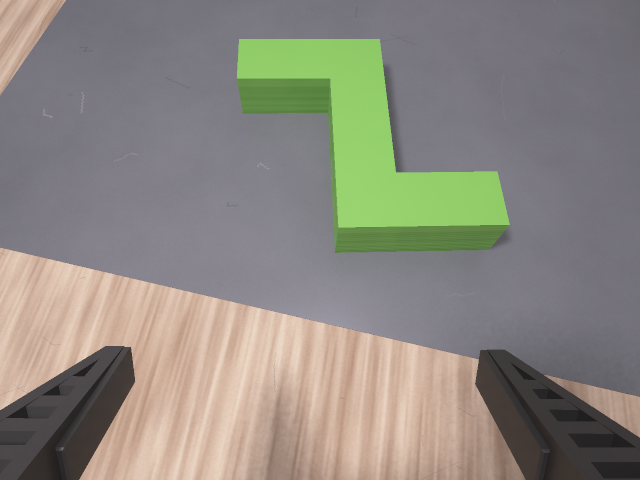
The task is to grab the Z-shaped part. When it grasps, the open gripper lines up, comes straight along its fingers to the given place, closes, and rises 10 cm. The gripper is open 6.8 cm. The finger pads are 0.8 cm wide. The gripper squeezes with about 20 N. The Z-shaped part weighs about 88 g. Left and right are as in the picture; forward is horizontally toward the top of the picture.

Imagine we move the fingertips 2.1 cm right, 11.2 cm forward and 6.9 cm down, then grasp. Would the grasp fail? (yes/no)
no
